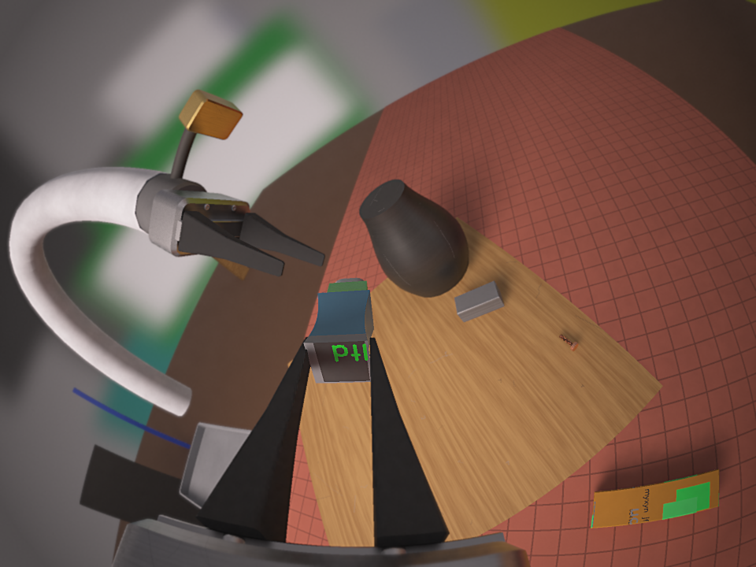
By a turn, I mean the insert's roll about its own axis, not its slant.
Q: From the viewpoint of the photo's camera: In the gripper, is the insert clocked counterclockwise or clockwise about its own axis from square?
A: counterclockwise
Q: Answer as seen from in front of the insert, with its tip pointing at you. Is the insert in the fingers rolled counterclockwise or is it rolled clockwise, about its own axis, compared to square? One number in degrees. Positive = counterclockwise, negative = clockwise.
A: -5
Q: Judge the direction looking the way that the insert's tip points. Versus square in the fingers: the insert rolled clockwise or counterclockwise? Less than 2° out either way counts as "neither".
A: counterclockwise
